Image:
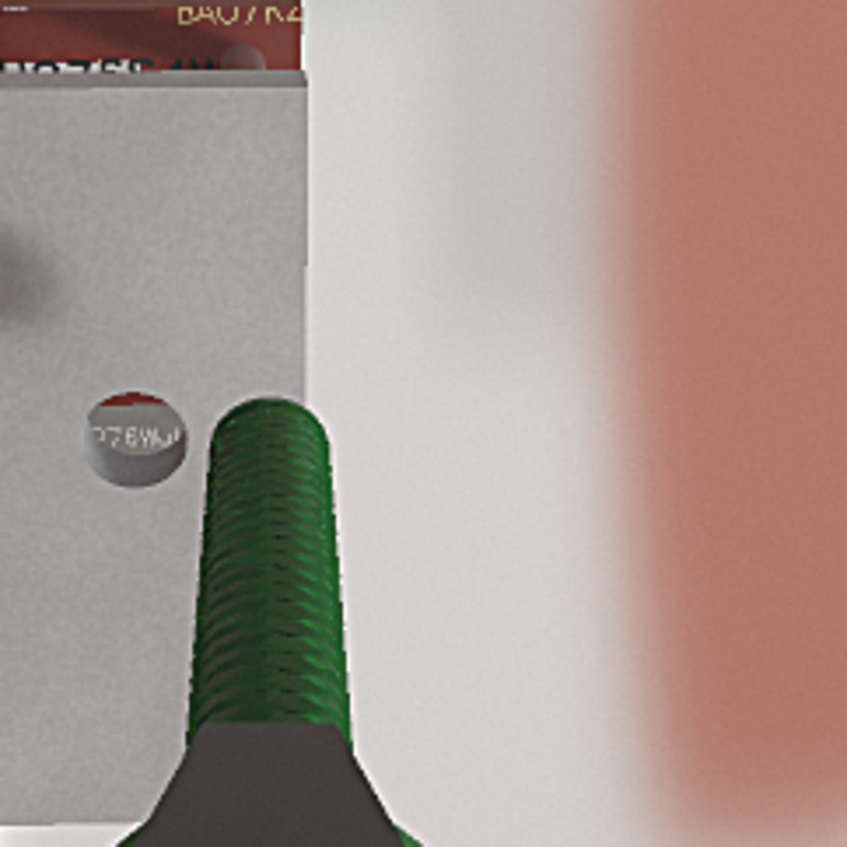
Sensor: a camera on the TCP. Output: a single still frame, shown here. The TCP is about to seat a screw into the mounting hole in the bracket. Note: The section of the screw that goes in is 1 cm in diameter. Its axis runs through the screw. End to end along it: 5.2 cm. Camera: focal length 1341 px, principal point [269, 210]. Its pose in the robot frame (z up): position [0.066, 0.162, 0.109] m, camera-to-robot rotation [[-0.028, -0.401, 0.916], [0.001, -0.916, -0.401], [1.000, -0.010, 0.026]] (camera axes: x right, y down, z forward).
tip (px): [269, 447]

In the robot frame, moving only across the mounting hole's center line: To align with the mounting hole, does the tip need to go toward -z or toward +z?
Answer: -z
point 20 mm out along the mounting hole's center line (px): [117, 563]

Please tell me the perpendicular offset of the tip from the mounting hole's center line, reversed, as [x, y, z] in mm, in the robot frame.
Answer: [-0.7, -8.6, -12.4]
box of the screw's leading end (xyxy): [210, 395, 327, 496]
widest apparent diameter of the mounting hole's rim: 108 px
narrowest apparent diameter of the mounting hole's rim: 95 px

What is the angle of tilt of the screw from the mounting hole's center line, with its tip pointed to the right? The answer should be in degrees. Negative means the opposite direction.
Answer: 1.4

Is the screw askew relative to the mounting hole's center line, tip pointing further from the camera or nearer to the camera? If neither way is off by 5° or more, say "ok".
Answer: ok

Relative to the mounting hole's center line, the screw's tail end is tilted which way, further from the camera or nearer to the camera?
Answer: further
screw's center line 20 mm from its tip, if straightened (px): [277, 595]
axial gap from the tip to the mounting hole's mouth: 16.8 mm

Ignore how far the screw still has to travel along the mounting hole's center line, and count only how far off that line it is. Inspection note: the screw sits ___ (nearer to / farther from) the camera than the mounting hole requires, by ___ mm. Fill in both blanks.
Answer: Nearer to, 9.3 mm
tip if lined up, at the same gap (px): [120, 540]

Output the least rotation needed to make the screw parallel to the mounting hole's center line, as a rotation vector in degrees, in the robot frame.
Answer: [0, 2, -3]
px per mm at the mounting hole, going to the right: 10.6
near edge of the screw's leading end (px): [272, 395]
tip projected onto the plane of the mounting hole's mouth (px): [264, 357]
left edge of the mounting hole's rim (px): [79, 438]
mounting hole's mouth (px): [134, 441]
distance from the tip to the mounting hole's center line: 15.0 mm
